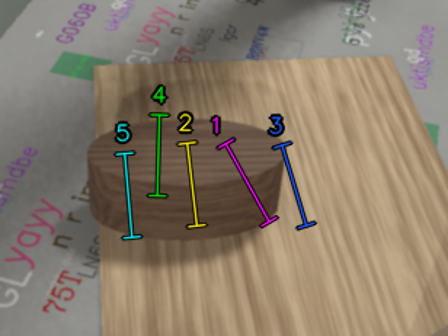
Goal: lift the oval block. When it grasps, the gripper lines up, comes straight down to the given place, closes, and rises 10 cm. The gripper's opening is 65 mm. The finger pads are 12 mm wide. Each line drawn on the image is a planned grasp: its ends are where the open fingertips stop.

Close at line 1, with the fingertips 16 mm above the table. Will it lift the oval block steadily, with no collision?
Yes
